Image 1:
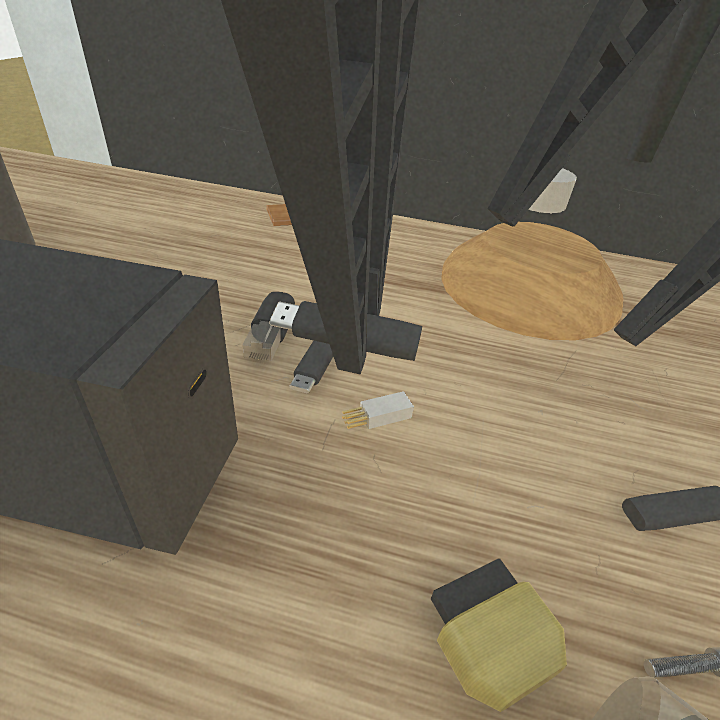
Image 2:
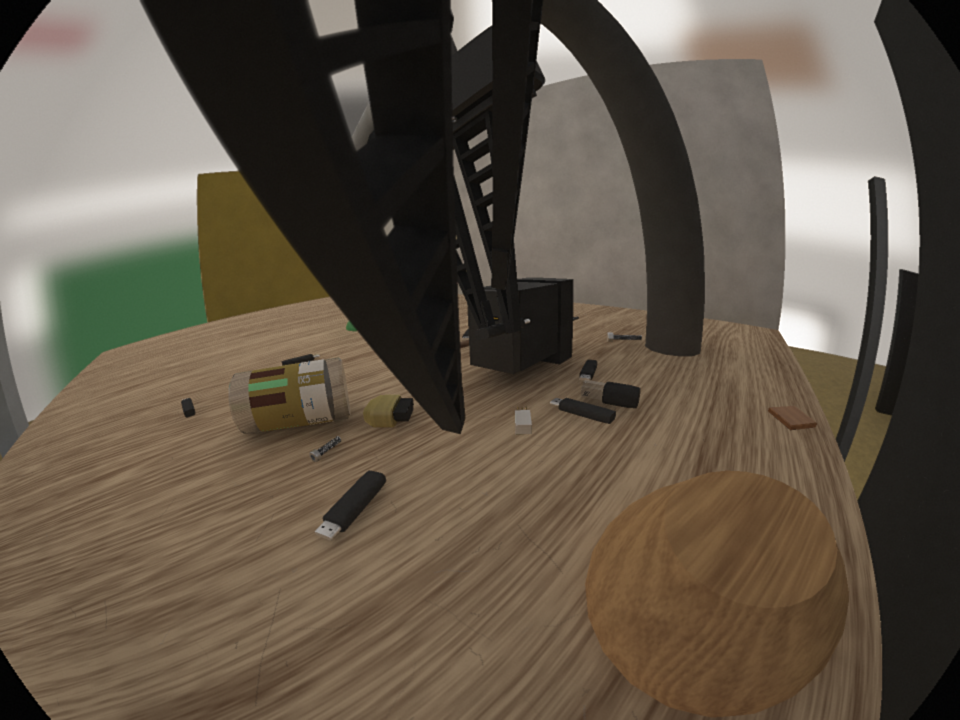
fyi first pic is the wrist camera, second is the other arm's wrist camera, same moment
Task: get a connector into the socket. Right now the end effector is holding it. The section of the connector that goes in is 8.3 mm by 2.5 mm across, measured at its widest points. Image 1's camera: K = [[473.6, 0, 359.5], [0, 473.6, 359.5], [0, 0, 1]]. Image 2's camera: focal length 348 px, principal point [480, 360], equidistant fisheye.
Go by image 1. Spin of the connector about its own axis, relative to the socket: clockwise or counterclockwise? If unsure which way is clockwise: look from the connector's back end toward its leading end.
Counterclockwise

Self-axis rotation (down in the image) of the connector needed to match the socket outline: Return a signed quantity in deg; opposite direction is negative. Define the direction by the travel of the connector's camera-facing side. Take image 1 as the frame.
-17

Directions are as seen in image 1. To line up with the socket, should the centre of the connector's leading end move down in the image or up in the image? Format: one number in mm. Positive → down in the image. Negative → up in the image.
+21.4

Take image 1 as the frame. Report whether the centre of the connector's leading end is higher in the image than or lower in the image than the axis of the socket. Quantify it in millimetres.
21.4 mm higher

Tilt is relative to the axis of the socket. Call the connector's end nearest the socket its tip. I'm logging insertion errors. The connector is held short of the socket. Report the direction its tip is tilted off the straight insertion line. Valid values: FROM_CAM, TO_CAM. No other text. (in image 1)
FROM_CAM

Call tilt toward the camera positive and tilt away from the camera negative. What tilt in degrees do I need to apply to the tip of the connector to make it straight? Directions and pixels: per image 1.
+2°

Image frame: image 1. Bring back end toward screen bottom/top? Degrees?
Toward screen top, 2°

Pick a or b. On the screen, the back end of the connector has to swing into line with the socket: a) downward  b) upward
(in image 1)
b

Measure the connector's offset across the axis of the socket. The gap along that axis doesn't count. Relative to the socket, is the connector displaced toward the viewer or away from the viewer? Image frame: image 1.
Away from the viewer

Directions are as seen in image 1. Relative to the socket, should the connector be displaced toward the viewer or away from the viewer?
Toward the viewer

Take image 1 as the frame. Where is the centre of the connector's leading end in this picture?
[274, 313]

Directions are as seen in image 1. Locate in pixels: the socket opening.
[198, 382]

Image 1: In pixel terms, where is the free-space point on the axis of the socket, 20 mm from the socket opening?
[278, 398]

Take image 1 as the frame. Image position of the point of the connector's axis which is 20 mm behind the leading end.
[342, 327]

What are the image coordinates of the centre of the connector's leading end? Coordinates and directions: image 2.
[524, 321]

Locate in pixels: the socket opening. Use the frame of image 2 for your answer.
[493, 318]

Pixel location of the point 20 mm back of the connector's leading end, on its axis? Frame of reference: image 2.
[505, 327]

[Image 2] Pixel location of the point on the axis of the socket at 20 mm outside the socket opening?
[475, 323]

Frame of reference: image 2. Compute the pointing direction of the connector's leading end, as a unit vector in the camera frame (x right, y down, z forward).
[0.65, -0.25, 0.72]

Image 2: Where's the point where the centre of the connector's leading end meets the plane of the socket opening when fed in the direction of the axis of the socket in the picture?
[531, 319]

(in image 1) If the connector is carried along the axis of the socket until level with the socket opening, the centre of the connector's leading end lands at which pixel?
[246, 308]

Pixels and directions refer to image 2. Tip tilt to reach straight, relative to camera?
2° away from the camera.
